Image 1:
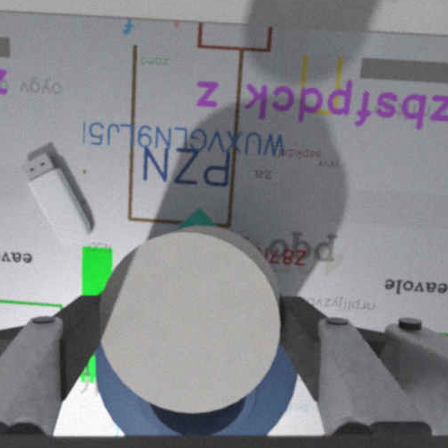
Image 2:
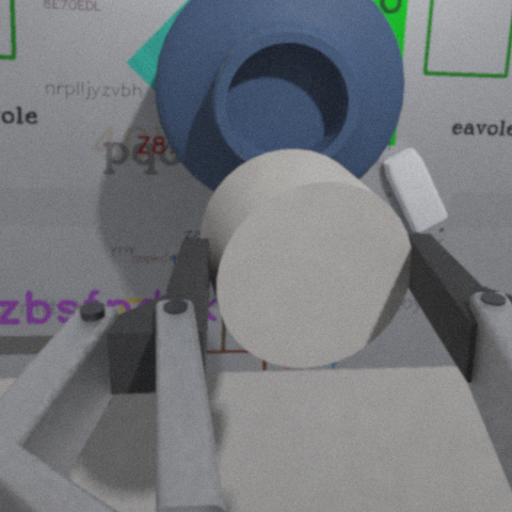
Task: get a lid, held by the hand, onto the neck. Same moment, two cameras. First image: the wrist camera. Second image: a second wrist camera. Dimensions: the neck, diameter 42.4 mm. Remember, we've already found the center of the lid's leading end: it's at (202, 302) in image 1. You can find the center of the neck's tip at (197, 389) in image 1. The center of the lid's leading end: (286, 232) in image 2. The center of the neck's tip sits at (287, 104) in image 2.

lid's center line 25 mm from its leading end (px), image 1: (189, 321)
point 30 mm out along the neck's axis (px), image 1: (198, 429)
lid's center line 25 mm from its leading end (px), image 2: (313, 272)
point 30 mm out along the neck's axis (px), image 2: (300, 128)
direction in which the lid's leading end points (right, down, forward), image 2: [-0.22, -0.28, 0.94]
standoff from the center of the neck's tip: 12 mm
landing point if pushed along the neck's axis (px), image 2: (282, 216)
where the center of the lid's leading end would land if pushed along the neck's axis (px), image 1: (202, 294)
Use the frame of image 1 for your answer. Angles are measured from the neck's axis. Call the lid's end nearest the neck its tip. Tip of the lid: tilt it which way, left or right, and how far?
10° to the left
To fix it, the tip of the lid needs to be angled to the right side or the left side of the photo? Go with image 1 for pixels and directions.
It needs to be angled to the left side.
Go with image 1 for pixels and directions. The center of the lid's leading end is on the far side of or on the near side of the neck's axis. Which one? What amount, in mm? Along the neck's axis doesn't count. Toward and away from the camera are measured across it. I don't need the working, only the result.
near side, 34 mm
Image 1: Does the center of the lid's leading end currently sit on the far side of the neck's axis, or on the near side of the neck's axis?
near side
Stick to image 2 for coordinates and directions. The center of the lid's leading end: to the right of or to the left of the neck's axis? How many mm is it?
left, 12 mm
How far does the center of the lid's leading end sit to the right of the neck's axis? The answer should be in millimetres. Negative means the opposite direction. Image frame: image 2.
-12
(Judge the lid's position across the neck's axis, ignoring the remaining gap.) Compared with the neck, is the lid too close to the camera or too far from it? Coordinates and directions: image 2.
Too far
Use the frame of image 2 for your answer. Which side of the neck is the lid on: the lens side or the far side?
the far side
